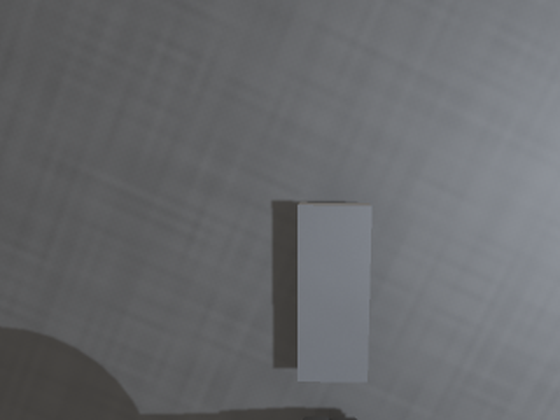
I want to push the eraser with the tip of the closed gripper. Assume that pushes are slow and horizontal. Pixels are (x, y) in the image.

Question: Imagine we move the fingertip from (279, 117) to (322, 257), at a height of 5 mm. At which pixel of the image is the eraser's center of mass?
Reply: (333, 291)

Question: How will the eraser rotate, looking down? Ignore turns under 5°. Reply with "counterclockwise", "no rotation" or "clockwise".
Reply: no rotation
